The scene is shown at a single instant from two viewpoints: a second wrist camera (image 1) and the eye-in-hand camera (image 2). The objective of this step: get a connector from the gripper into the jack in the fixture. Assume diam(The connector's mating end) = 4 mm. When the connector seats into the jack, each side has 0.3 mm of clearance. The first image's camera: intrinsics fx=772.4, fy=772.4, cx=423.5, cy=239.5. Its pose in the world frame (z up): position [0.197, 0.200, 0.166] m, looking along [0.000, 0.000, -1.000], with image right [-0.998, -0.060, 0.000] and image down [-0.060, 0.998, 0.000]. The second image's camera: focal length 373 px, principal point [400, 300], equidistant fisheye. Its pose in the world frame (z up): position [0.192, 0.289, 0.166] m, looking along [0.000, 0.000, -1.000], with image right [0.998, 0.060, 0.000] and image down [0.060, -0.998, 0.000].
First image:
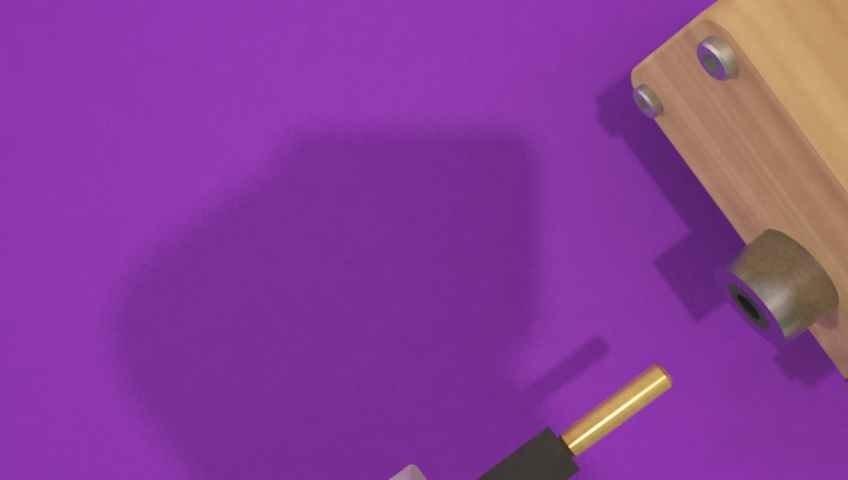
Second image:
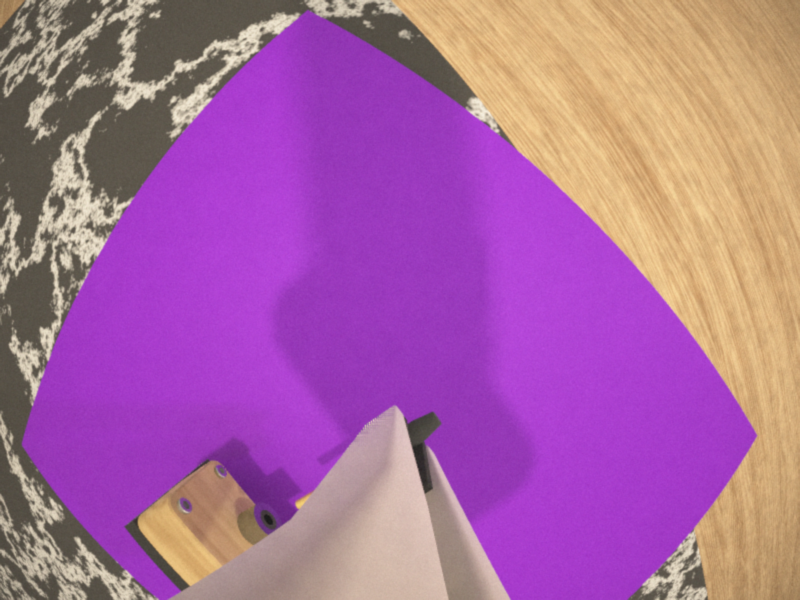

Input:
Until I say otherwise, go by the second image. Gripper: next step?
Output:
Shift the connector 0.9 mm up in the image and 2.3 mm away from the camera. Then guide it straight in.
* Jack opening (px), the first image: [748, 306]
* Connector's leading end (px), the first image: [665, 373]
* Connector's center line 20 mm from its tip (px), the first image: [553, 456]
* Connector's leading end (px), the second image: [298, 505]
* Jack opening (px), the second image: [268, 519]
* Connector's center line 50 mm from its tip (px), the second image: [418, 430]
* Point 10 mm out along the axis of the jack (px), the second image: [287, 508]
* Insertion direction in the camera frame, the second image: [-0.81, 0.59, 0.00]
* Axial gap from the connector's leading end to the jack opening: 15.8 mm
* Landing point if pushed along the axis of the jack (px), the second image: [266, 523]
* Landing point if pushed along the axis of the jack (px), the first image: [755, 307]
